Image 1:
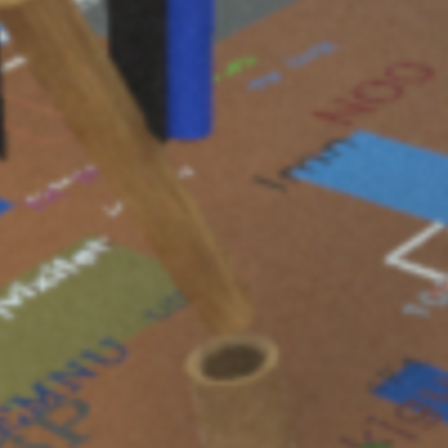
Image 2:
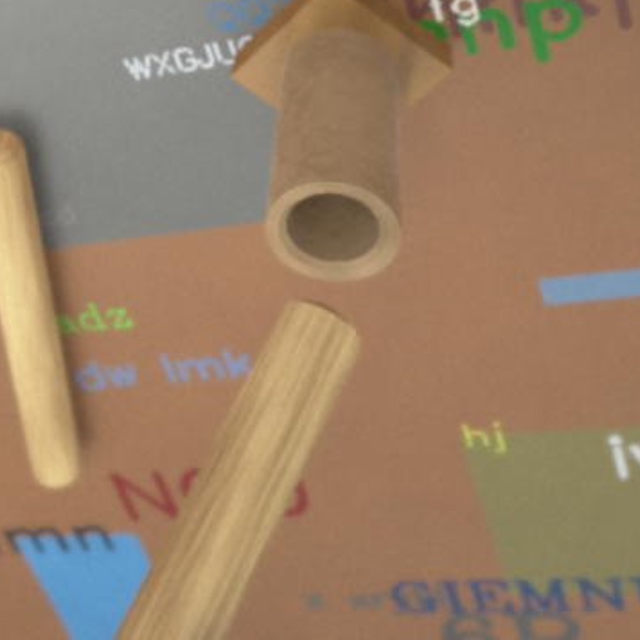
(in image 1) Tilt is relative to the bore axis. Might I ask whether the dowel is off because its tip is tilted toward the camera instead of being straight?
No
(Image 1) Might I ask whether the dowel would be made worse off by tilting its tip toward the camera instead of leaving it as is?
No
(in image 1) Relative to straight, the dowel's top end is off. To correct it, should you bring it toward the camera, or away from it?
away
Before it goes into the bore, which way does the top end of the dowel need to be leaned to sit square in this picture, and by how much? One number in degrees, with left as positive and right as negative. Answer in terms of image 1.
-13°
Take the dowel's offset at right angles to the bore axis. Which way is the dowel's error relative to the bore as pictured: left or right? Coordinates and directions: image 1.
Right
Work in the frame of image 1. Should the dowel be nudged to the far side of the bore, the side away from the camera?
Yes
